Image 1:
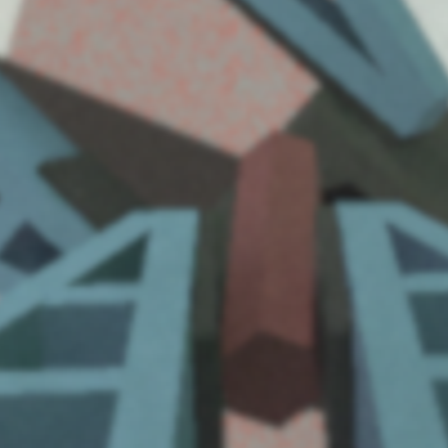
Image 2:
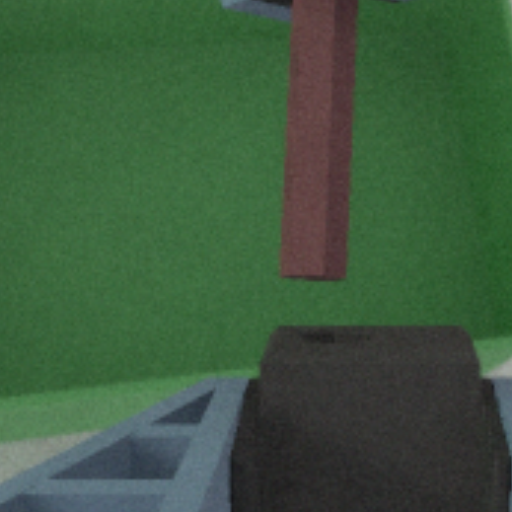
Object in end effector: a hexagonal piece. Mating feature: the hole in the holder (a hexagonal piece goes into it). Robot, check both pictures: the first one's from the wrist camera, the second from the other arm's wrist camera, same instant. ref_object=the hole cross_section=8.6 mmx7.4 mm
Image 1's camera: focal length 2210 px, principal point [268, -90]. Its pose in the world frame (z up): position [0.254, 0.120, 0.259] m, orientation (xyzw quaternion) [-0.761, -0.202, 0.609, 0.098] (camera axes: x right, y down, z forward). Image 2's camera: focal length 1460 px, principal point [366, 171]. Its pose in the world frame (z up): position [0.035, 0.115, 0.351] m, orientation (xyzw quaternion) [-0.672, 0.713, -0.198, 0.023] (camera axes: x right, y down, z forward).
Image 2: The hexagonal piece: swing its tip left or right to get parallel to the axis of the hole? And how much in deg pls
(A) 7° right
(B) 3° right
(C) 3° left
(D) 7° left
B
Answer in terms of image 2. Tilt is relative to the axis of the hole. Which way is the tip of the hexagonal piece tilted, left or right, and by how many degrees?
Left, 3 degrees
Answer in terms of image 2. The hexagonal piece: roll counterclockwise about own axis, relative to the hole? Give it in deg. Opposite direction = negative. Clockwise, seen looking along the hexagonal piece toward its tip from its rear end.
20
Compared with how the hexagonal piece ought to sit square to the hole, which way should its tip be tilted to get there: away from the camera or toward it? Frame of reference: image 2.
Away from the camera
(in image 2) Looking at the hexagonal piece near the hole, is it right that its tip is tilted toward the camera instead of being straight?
Yes
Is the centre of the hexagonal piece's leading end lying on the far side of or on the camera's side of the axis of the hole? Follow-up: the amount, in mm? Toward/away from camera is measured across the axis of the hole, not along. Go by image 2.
camera's side, 7.3 mm
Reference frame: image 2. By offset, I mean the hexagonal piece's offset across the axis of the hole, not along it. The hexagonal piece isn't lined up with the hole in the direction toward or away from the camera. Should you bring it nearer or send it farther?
Farther
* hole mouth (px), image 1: [341, 227]
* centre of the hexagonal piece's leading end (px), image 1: [281, 168]
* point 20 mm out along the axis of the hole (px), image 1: [307, 268]
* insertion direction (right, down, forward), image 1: [0.17, -0.02, 0.99]
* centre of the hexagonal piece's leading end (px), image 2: [312, 278]
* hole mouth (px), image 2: [334, 336]
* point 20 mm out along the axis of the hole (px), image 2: [333, 157]
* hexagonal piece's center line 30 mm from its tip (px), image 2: [324, 5]
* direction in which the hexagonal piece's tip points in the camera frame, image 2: [-0.04, 0.99, -0.16]
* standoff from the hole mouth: 7.6 mm
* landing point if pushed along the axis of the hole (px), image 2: [312, 348]
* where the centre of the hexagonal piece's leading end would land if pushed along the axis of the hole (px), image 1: [294, 157]
